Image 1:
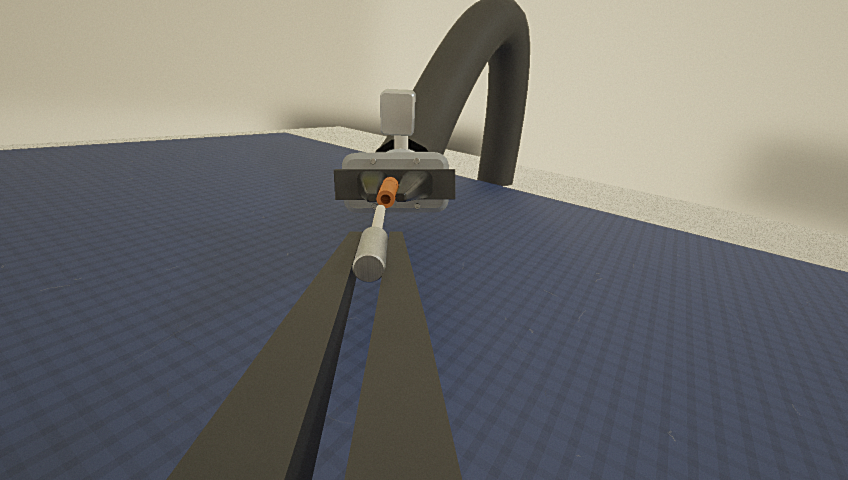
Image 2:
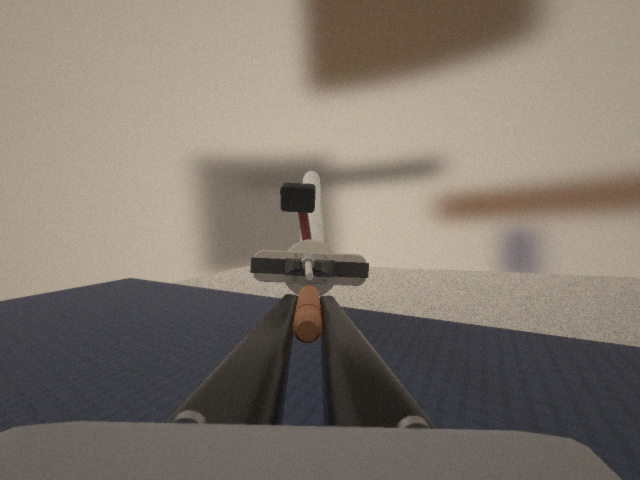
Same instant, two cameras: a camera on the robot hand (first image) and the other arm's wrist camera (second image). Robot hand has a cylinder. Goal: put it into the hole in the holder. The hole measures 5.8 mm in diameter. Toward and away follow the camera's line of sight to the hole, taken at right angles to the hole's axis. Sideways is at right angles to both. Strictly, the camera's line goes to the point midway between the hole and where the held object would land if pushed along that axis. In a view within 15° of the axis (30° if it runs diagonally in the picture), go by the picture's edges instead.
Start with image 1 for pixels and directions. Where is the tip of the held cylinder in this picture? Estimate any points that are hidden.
(380, 209)
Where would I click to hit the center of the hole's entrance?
(385, 199)
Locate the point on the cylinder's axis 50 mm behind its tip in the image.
(372, 248)
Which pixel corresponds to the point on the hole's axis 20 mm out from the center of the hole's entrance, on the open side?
(382, 209)
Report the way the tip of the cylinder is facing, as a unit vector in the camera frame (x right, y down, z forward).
[-0.06, -0.35, 0.93]
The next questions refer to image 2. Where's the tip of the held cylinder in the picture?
(309, 276)
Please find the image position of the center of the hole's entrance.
(308, 295)
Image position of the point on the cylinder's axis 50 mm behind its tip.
(307, 261)
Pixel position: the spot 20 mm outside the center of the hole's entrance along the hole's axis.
(309, 284)
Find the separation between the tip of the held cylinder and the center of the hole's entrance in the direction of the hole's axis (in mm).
28.8 mm
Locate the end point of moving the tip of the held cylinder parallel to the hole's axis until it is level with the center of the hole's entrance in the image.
(308, 290)
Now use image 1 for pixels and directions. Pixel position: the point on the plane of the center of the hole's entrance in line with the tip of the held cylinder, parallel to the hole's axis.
(385, 194)
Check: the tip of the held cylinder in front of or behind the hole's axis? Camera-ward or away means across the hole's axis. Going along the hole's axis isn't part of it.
in front
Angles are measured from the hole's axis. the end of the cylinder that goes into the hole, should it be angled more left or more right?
right
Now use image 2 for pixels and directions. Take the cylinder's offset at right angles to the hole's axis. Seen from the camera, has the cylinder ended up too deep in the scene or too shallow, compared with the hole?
Too shallow
